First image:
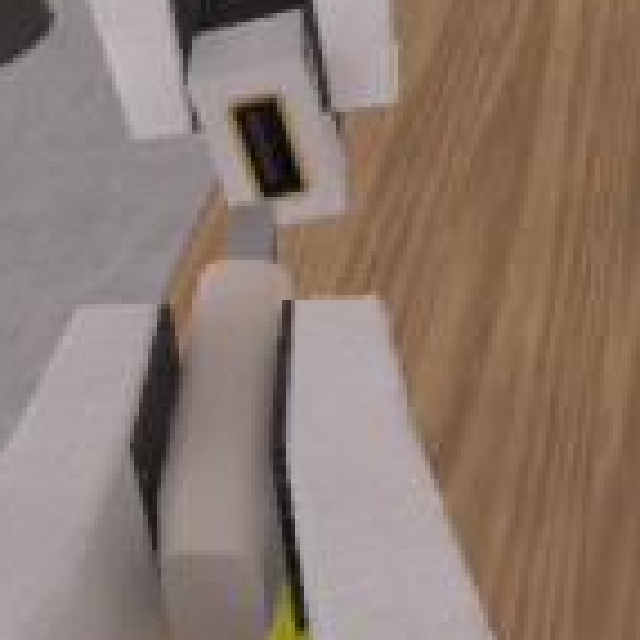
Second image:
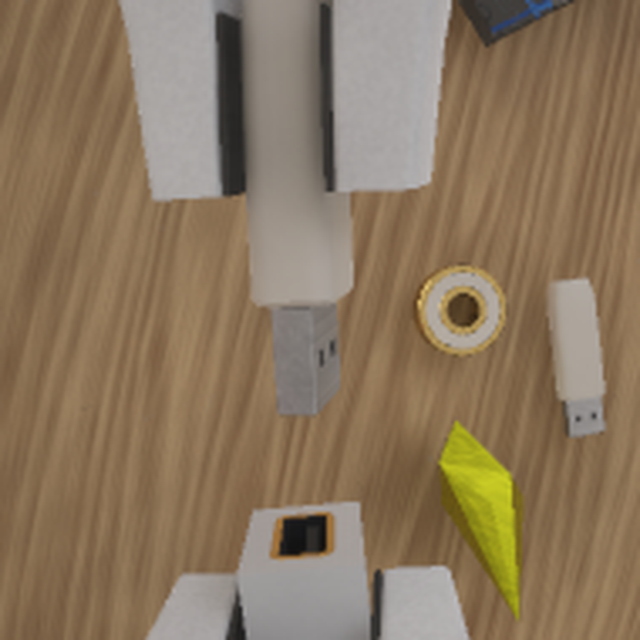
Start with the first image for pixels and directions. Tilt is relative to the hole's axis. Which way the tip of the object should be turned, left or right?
It should be turned to the left.
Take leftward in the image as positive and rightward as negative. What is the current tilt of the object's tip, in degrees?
-3°
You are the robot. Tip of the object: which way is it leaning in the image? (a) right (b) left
a
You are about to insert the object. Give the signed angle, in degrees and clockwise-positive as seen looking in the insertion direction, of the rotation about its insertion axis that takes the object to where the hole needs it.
-13°
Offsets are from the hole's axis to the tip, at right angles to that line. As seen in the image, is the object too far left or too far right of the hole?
Too far left
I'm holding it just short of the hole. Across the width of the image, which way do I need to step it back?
To the right.
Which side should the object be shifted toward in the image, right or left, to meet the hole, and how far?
Right, 1.1 mm
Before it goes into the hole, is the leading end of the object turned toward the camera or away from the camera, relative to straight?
away
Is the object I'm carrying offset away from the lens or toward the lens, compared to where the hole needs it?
It's offset away from the lens.
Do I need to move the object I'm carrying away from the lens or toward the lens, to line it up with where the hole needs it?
I need to move it toward the lens.
